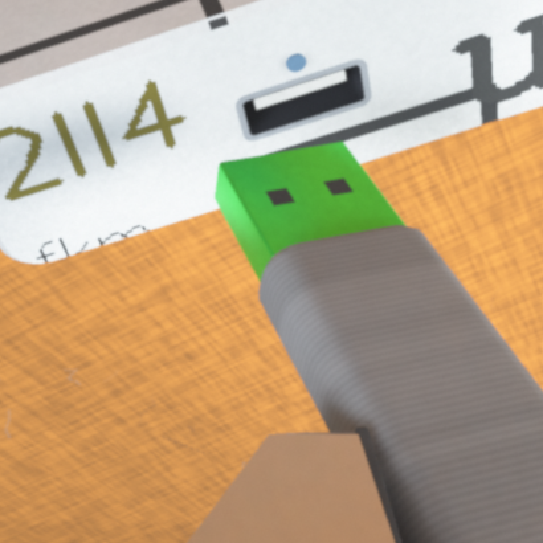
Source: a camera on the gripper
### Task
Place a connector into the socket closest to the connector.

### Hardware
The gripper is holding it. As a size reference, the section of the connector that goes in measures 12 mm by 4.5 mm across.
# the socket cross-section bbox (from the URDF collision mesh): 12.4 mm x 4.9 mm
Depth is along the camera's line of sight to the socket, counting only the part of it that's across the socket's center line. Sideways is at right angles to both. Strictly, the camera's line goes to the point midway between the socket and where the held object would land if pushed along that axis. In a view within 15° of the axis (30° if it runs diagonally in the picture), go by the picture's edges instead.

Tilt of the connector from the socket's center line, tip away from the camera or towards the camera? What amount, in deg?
4° towards
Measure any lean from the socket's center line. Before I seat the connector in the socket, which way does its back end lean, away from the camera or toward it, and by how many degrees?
Away from the camera, by 4 degrees.
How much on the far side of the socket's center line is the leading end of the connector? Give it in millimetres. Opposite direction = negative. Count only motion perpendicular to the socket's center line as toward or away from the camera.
-6
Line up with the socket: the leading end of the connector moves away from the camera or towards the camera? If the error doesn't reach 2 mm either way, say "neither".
Away
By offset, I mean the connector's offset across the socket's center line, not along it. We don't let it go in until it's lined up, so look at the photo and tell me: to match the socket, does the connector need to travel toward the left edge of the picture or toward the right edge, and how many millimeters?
Toward the right edge, 5 mm
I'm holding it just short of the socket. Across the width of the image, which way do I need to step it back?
To the right.
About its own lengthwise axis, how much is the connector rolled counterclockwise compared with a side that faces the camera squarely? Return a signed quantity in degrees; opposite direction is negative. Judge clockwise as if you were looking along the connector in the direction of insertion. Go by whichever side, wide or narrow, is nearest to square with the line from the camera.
-31
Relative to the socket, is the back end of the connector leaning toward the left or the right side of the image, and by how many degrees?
Toward the right side, 6 degrees
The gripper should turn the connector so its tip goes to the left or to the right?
So the tip goes to the right.
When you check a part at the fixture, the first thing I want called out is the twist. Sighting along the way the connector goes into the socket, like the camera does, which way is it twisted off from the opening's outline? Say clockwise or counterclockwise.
clockwise
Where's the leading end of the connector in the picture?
(278, 169)
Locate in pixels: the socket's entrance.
(303, 100)
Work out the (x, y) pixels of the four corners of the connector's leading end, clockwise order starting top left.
(217, 160), (343, 139), (334, 177), (212, 198)
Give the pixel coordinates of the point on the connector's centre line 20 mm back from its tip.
(388, 340)
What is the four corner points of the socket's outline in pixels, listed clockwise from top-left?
(241, 102), (359, 63), (365, 99), (250, 136)
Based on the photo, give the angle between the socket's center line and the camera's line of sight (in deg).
41
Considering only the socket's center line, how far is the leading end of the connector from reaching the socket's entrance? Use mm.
14 mm
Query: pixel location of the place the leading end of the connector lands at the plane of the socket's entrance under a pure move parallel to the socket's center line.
(239, 83)
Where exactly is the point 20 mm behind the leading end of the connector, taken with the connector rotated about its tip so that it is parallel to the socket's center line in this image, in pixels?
(356, 343)
